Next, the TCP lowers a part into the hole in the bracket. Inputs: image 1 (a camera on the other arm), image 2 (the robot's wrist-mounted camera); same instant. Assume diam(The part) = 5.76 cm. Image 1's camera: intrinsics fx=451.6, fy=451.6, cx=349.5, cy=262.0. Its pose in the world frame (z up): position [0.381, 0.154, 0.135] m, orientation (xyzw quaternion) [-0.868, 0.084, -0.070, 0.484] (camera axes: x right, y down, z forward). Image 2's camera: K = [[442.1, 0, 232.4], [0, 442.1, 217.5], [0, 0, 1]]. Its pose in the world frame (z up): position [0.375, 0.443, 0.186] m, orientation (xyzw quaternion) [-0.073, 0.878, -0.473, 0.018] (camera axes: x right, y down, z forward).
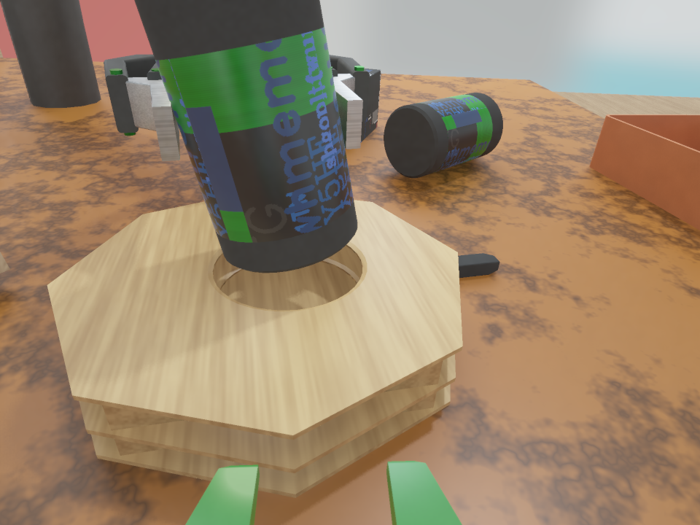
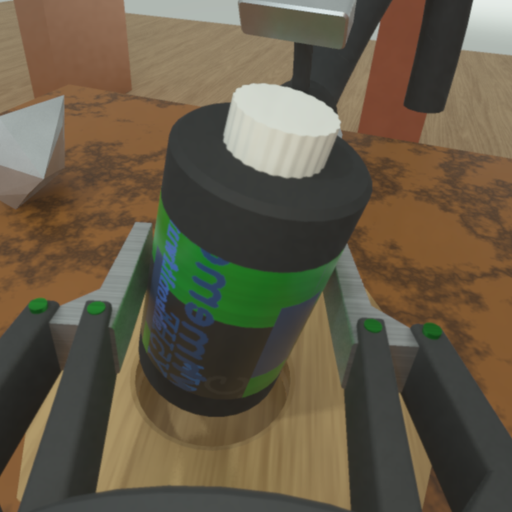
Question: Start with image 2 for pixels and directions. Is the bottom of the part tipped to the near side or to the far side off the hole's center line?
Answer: far side

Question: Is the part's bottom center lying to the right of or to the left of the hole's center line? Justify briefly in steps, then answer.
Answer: Bottom at [209, 350], hole at [213, 369]
Gap along the axis ≈ 12.1 mm
Pushed straight in, it lands at [209, 369]
Its miss has a component of 3.7 px left
Scale that way ≈ 2.37 px/mm
Offset = 3.7 / 2.37 = 1.6 mm
=> left

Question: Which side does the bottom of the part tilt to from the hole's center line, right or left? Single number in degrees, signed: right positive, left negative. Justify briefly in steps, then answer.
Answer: Bottom at [209, 350]
50 mm back along its center line: [237, 264]
If it were straight, that would be at [211, 253]
The difference has a component of 26.2 px right
At about 2.93 px/mm, that's 26.2 / 2.93 = 8.9 mm
Its top leans asin(8.9 / 50) = 10° that way, so its bottom points left
=> -10
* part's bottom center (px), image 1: [291, 238]
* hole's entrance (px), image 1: [289, 263]
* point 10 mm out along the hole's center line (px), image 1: [288, 243]
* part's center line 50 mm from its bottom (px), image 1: [261, 120]
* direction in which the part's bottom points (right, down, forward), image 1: [0.16, 0.85, 0.50]
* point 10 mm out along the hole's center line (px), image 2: [213, 353]
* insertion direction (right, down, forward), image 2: [-0.04, 0.83, 0.55]
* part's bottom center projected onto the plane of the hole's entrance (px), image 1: [292, 262]
